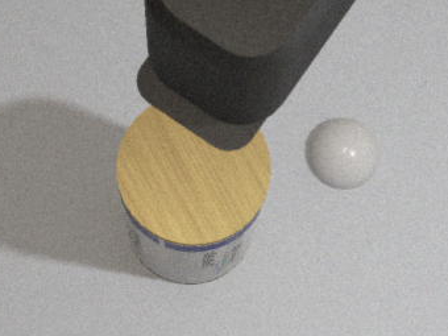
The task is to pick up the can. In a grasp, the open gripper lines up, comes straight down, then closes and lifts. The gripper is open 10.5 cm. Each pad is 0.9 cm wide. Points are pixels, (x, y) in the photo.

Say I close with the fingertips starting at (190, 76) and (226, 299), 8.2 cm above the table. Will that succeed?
Yes
